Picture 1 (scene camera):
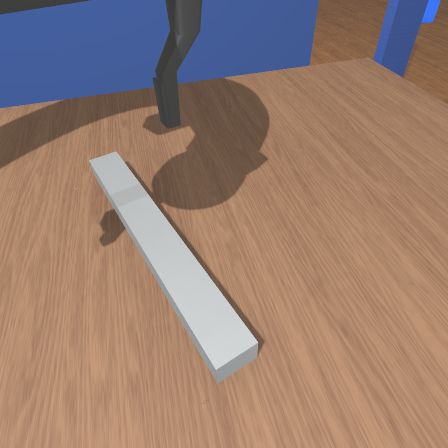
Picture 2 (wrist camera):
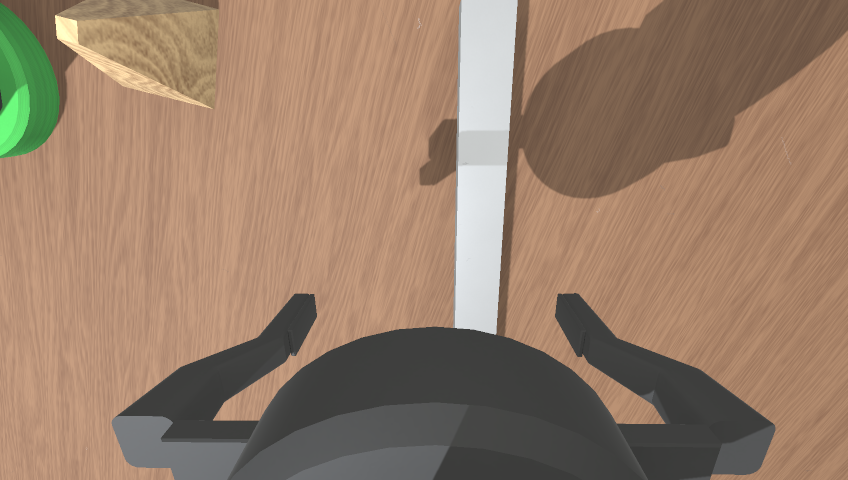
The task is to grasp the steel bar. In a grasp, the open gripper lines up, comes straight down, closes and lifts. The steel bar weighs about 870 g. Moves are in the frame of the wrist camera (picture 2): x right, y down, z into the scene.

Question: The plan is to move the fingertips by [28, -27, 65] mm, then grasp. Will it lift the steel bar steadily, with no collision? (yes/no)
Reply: no
